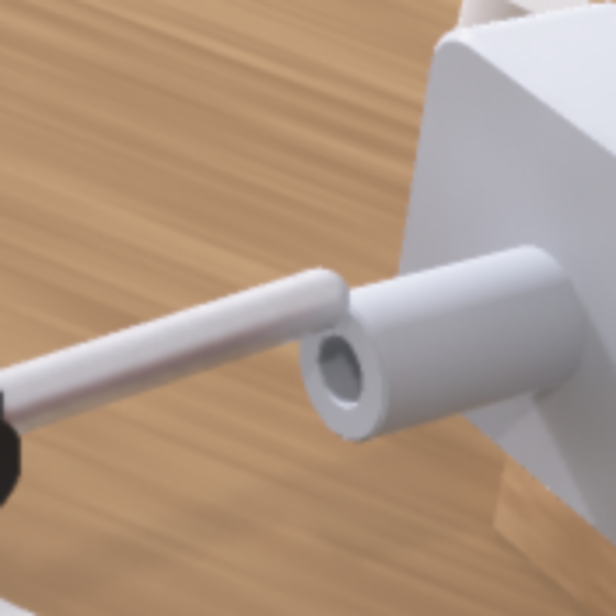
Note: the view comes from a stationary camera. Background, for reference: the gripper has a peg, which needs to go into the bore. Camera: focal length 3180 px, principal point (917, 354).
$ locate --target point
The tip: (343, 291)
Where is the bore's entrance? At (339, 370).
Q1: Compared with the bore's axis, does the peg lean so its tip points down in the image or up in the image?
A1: Up
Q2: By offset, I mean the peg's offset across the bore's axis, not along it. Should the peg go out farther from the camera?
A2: Yes
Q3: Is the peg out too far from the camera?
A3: No
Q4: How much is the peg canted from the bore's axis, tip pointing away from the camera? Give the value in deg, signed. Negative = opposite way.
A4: 2
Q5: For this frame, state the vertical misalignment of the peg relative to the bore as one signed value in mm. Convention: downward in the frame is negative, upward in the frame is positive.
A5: +6.8 mm
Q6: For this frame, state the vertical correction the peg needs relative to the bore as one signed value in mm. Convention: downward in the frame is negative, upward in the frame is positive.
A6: -6.8 mm
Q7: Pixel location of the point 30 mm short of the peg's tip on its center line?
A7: (56, 387)
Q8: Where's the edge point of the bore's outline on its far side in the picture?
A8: (321, 375)
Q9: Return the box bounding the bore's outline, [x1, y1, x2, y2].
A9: [318, 335, 360, 405]
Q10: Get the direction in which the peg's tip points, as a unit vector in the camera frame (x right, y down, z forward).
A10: [0.67, -0.28, 0.69]
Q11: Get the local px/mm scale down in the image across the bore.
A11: 11.0
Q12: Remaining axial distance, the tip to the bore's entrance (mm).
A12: 1.1 mm
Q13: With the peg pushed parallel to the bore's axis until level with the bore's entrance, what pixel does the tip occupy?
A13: (354, 289)
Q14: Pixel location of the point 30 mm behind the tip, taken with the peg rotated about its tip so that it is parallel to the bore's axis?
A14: (44, 366)
